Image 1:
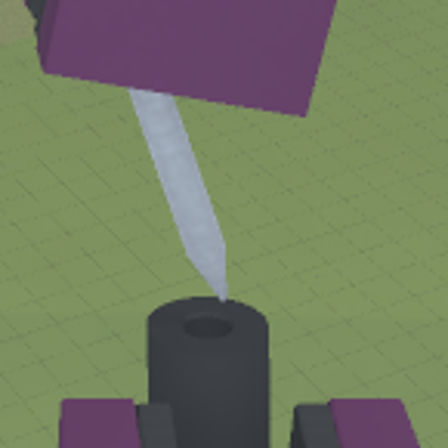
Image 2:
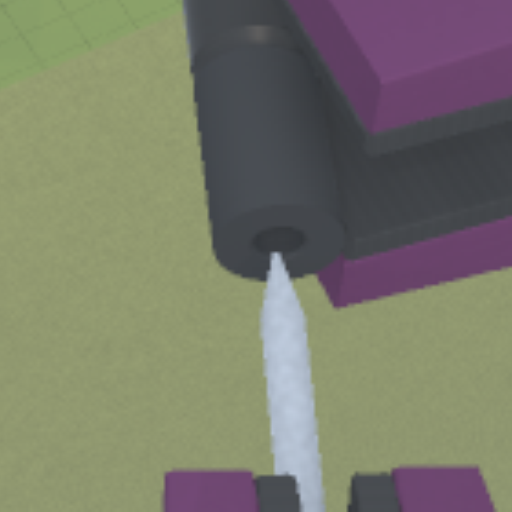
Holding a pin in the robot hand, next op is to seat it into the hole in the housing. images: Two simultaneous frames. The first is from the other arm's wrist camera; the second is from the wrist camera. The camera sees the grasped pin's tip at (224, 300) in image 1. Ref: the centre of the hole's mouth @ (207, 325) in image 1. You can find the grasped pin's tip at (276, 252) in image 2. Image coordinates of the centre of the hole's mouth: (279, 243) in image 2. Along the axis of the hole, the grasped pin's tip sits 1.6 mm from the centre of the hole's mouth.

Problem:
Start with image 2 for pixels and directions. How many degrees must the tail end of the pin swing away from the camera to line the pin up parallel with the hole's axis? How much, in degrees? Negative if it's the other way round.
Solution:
-16.6
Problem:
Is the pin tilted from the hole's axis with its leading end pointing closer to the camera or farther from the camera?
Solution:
closer
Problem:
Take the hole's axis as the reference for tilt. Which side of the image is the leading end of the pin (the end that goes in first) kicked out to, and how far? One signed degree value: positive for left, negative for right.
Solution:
-2.7°
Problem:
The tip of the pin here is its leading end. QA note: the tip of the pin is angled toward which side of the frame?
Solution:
Right
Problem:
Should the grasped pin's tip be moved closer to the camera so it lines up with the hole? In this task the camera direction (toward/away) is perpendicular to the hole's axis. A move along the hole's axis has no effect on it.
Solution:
no
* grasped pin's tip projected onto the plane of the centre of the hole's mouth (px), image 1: (224, 320)
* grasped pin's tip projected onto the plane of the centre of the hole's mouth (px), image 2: (272, 231)
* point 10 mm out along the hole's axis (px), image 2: (299, 379)
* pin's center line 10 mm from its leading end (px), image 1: (181, 178)
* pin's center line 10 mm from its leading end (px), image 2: (291, 409)
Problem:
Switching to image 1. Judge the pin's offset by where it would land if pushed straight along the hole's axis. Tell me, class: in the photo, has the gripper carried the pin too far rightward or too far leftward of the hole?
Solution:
It has carried it too far rightward.
